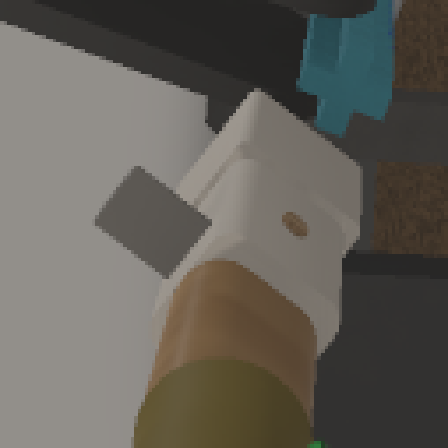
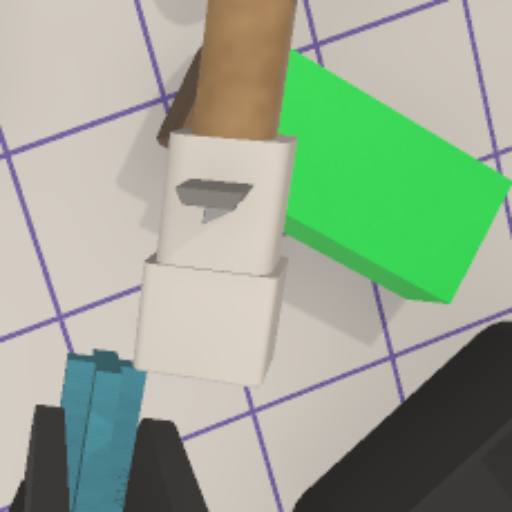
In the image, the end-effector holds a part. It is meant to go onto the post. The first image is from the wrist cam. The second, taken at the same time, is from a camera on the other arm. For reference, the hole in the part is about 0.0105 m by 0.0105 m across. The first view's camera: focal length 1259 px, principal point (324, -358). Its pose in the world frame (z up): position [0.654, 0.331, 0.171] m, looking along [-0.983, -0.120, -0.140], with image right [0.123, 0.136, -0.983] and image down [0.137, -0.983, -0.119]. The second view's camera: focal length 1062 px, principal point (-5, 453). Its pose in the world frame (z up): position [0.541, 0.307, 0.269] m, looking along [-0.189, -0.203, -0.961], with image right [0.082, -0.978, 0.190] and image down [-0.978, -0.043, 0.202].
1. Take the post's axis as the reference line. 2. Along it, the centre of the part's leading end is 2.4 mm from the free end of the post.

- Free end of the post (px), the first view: (344, 92)
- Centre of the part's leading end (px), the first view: (269, 179)
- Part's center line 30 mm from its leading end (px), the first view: (238, 355)
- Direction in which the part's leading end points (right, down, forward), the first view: [0.04, -0.06, 1.00]
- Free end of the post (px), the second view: (107, 361)
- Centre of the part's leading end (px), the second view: (204, 363)
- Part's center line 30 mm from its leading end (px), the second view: (240, 95)
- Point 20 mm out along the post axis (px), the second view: (134, 195)
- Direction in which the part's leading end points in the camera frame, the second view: [-0.06, 0.93, 0.36]
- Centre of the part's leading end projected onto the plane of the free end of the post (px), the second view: (200, 382)
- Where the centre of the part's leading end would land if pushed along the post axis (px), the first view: (271, 167)
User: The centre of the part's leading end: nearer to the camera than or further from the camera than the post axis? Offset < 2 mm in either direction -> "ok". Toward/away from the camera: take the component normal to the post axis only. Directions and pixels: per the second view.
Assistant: Nearer
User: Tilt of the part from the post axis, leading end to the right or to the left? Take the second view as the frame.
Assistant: Right
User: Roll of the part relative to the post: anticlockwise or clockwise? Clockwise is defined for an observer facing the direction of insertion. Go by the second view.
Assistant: Clockwise
